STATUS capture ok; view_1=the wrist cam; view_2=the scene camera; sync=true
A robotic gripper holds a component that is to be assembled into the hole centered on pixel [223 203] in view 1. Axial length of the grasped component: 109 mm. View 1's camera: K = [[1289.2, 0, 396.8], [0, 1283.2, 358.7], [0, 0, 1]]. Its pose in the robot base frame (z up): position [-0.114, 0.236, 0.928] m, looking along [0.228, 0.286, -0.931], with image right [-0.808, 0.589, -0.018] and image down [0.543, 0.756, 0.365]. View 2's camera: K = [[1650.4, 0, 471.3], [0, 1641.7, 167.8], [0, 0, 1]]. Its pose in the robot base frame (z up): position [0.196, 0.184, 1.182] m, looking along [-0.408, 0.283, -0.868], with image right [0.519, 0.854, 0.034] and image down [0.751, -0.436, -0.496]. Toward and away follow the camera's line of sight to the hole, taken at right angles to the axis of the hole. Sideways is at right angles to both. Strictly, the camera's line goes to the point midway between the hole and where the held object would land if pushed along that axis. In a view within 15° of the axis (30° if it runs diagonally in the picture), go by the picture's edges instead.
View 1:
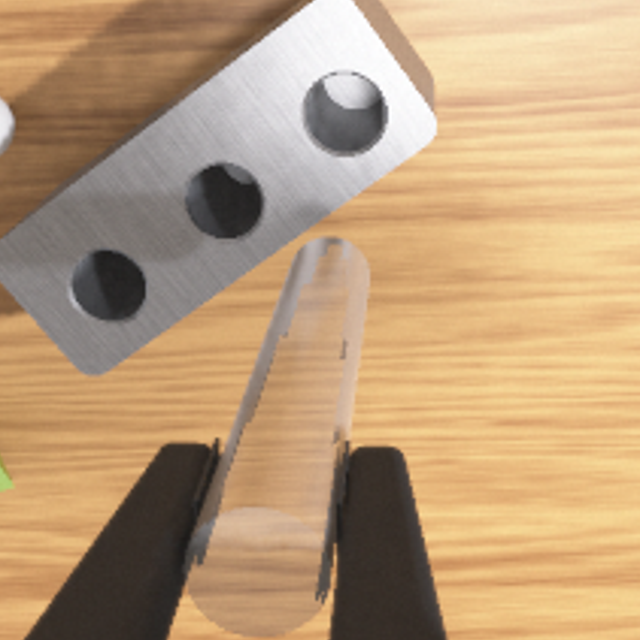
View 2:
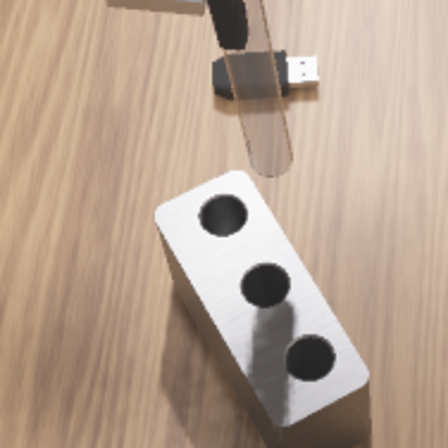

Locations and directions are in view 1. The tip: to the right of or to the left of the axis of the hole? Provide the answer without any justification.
Right
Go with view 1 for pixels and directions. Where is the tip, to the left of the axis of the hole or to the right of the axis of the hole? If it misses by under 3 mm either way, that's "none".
Right
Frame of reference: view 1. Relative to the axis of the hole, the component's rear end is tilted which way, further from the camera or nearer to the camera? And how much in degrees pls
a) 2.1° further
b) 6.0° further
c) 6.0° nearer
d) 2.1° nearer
d
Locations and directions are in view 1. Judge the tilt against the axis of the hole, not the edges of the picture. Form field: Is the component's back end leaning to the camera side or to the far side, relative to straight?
The back end leans 2.1° to the camera side.
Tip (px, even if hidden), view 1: (330,274)
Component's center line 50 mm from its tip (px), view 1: (307,369)
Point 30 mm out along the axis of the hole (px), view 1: (200,244)
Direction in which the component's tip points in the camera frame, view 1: [0.02, -0.33, 0.94]
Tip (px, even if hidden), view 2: (271,160)
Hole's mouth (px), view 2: (265,284)
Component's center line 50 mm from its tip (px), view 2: (253,76)
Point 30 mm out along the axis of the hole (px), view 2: (258,245)
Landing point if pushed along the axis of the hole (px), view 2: (280,221)
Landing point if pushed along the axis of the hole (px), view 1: (343,211)
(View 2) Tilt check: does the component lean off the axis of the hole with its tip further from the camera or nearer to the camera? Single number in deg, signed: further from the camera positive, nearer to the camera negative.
-0.7
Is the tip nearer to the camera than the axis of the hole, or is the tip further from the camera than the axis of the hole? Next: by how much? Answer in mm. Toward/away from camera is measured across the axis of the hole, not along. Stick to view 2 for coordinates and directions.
Further, 23.5 mm
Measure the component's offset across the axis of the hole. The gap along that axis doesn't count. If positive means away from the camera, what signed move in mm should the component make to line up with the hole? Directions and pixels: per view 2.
-23.5 mm
